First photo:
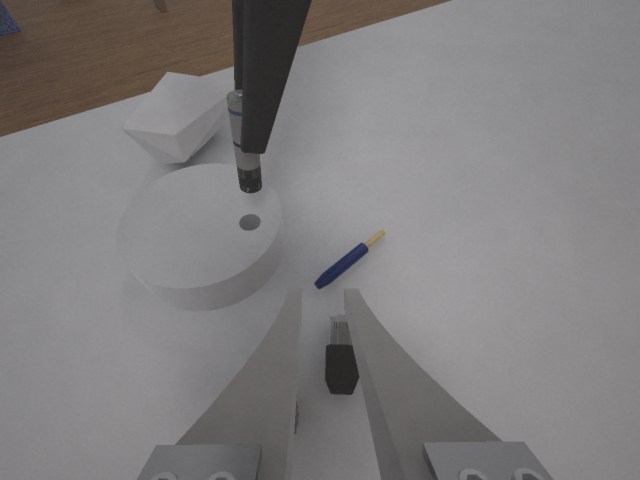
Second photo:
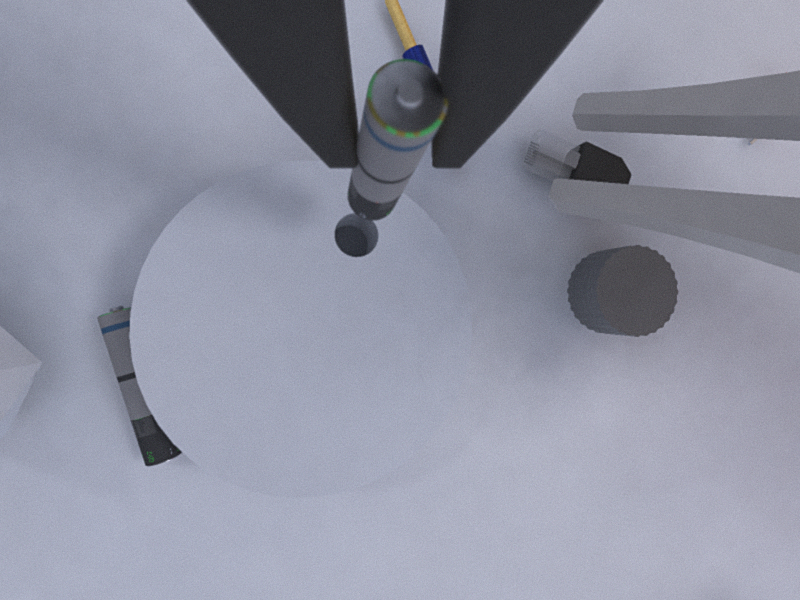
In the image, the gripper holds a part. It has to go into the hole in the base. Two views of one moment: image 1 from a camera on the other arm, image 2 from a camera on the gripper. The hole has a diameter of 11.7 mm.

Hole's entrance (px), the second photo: (356, 235)
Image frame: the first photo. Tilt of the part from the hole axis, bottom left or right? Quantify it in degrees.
Left, 5°
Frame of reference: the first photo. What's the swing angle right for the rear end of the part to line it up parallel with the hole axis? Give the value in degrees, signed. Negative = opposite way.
-5
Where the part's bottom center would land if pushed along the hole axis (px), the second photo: (358, 217)
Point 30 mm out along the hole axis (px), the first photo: (239, 181)
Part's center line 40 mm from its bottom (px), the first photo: (242, 106)
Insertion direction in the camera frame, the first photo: [-0.02, 0.58, 0.81]
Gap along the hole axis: 25.9 mm
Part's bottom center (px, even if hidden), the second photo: (371, 196)
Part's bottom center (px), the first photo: (251, 186)
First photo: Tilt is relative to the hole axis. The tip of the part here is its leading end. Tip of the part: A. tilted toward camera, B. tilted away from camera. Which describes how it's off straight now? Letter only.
A
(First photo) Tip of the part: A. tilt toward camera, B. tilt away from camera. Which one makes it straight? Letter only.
B
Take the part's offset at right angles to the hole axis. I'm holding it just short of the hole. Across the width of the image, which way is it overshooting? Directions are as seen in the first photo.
To the right.
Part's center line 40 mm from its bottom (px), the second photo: (403, 110)
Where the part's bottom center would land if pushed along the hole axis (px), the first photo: (258, 220)
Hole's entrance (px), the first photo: (249, 222)
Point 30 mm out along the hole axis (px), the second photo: (372, 215)
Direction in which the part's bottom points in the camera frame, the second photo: [-0.15, 0.09, 0.98]
